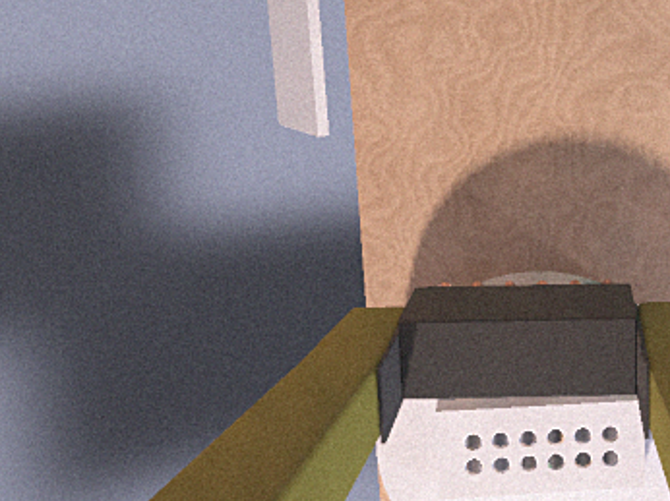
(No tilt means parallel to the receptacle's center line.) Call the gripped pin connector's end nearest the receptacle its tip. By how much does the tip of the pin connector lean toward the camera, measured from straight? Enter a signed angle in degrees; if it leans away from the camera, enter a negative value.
-3°
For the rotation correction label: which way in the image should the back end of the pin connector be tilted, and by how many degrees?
Right, 4°
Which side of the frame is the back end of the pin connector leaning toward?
Left
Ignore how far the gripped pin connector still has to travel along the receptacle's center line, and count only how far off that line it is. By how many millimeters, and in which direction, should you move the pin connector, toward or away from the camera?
36.7 mm away from the camera
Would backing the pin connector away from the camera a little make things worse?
No
